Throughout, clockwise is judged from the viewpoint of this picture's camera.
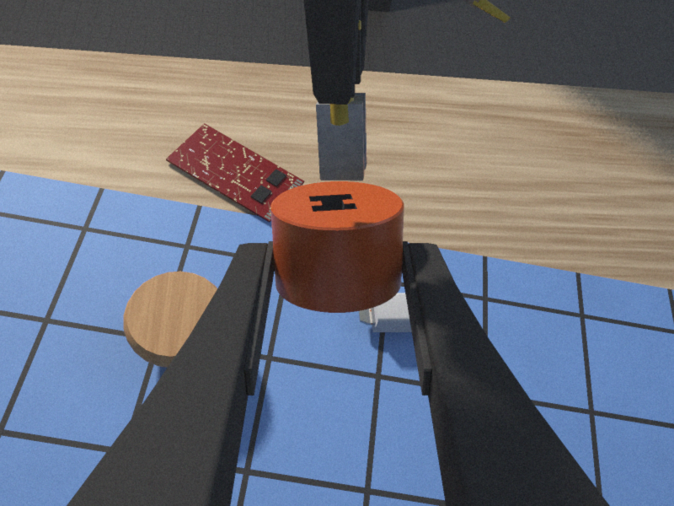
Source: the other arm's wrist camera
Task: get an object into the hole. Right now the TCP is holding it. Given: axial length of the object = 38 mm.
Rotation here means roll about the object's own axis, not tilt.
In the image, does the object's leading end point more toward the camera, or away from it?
away
